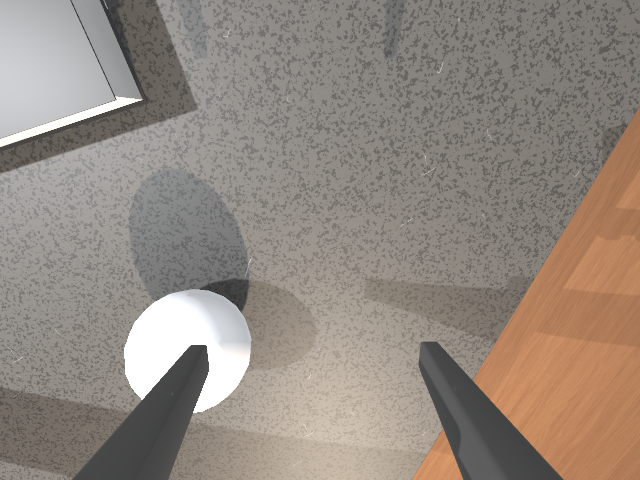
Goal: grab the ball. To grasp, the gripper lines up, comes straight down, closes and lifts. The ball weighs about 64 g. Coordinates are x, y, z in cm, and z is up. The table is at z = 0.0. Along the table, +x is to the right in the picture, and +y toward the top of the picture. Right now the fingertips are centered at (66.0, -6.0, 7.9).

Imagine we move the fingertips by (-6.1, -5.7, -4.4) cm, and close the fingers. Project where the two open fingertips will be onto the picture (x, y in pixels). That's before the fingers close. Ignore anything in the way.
(123, 397) and (265, 394)

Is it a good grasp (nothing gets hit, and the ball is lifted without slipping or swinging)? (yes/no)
no
